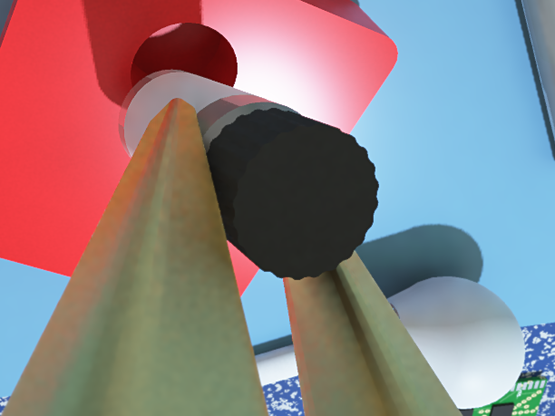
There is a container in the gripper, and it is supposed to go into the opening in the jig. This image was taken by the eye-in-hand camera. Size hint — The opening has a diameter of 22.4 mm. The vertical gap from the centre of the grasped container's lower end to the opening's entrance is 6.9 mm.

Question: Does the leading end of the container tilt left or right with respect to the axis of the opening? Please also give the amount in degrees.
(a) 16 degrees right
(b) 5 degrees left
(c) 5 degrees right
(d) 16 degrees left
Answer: d
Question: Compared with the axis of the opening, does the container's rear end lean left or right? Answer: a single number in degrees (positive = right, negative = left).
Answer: 16
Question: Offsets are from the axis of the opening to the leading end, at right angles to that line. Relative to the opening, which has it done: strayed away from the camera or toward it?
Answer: away
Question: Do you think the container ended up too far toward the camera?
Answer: No
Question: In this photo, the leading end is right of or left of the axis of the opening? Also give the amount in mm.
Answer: Left, 5.9 mm
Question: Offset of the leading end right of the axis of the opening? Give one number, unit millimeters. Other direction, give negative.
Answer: -5.9
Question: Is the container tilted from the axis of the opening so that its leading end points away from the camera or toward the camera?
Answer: Away
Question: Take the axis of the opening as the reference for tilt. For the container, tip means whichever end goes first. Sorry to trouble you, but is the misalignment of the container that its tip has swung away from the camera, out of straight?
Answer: Yes
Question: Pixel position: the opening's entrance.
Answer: (184, 73)
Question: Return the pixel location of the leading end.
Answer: (166, 120)
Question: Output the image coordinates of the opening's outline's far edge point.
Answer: (195, 118)
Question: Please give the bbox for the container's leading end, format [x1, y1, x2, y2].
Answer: [125, 78, 205, 161]
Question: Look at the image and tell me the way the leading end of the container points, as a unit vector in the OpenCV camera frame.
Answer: [-0.26, -0.18, 0.95]
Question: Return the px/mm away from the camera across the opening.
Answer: 4.3
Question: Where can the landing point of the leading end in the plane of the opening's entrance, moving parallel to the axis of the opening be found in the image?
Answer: (162, 104)
